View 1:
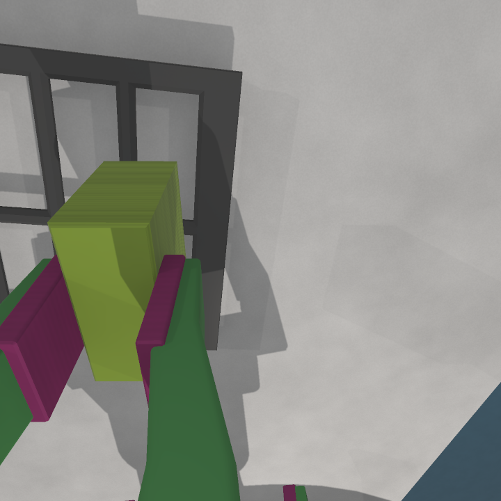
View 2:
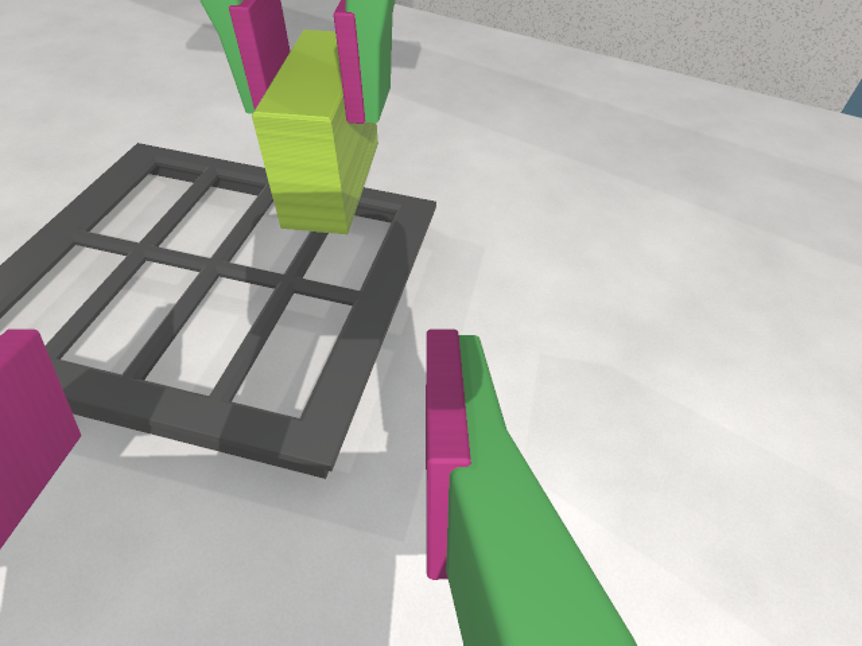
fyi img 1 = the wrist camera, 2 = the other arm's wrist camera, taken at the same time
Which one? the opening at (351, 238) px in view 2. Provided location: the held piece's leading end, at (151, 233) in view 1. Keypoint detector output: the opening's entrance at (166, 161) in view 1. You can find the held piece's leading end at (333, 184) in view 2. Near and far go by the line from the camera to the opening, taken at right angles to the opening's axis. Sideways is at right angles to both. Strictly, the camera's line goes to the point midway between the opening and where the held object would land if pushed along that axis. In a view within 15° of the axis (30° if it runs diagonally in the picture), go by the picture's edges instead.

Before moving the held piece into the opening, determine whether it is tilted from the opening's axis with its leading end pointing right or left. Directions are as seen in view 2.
right

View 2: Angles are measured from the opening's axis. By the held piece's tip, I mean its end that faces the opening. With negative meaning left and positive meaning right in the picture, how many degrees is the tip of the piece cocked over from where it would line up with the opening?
4°

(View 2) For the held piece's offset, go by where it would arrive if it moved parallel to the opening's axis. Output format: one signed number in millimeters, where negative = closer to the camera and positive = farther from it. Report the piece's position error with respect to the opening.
-14.1

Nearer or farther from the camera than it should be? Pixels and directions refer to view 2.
nearer

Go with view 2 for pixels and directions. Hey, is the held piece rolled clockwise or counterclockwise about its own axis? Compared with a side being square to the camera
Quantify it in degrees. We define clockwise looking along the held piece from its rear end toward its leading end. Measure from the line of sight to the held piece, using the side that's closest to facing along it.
clockwise, 19°

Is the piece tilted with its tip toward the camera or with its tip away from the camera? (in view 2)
It's tilted 2° with its tip away from the camera.

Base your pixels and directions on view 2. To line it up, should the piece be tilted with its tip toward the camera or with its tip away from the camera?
Tilt it 2° with its tip toward the camera.

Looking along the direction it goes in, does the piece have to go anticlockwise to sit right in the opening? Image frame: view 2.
No

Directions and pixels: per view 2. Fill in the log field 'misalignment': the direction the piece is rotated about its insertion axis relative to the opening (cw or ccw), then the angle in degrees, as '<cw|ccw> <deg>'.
ccw 6
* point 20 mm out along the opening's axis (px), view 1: (159, 176)
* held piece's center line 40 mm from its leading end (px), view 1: (121, 305)
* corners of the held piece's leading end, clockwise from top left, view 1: (108, 162), (174, 163), (187, 290), (132, 290)
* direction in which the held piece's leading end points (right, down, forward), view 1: [-0.01, -0.53, 0.85]
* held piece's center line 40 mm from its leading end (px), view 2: (317, 80)
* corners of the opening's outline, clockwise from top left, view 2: (345, 196), (397, 206), (359, 287), (300, 274)
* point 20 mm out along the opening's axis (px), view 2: (350, 200)
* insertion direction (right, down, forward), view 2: [-0.06, 0.67, 0.74]
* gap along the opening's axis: 37.3 mm
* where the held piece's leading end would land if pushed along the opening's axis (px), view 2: (338, 260)
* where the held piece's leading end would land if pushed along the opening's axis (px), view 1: (164, 195)

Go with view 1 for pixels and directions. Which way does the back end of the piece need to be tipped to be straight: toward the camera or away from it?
The back end needs to be tipped toward the camera.
